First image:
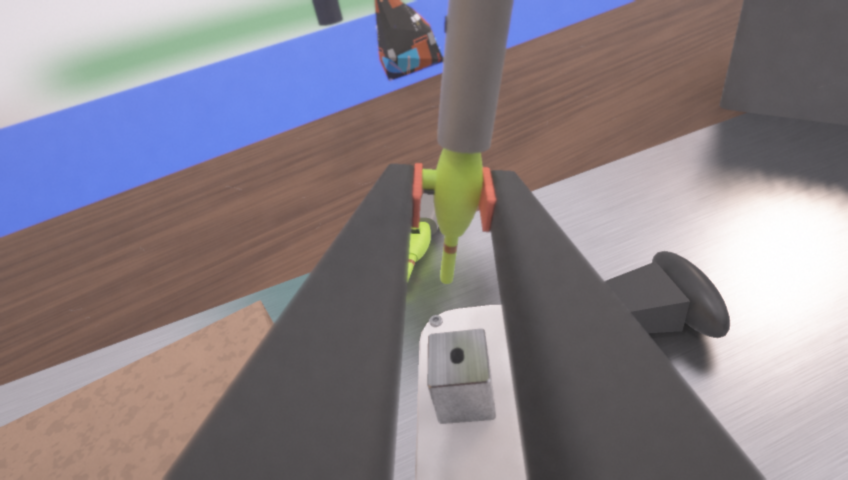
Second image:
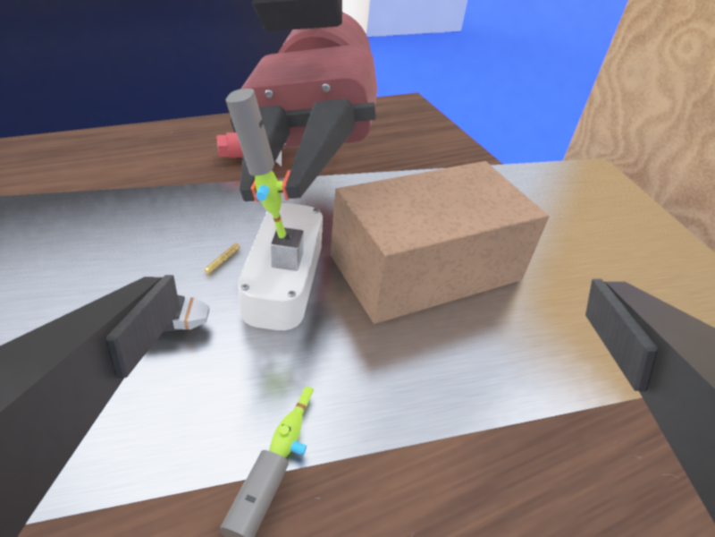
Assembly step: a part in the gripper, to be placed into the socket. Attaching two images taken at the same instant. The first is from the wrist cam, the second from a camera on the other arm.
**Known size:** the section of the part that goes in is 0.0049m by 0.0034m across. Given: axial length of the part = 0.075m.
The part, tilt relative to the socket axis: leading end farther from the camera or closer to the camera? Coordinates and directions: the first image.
farther
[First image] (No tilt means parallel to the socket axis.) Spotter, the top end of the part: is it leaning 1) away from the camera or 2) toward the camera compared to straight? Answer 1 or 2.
2
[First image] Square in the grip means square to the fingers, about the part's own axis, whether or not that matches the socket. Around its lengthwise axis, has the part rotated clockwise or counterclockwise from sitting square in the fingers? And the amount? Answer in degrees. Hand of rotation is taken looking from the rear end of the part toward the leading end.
0 degrees
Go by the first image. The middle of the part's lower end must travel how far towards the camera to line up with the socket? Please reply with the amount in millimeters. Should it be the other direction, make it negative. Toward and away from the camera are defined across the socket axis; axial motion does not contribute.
+15.0
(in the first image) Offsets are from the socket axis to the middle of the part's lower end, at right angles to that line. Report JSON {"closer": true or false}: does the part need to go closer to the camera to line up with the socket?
{"closer": true}
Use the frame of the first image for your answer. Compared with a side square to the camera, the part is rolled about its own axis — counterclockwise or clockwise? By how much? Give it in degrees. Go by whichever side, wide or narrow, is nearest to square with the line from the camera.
6 degrees counterclockwise
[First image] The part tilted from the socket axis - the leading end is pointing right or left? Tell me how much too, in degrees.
14 degrees left
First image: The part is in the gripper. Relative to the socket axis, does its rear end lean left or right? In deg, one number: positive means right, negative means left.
+14
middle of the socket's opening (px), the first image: (457, 355)
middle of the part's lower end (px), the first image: (446, 278)
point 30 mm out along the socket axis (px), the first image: (438, 268)
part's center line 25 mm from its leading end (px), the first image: (456, 197)
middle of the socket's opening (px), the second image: (287, 237)
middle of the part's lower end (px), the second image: (282, 235)
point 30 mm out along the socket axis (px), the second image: (287, 191)
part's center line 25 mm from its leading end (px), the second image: (269, 194)
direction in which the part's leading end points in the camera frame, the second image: [0.15, 0.75, 0.64]
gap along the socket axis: 13.1 mm
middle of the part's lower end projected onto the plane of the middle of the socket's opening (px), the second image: (282, 254)
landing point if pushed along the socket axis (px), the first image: (453, 311)
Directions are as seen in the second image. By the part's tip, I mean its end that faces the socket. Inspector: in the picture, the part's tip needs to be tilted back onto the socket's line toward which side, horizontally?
Left
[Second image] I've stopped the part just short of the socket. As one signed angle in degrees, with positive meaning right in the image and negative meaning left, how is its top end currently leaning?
-13°
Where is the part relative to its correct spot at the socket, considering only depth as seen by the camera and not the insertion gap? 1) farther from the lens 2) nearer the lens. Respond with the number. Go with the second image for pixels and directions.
2
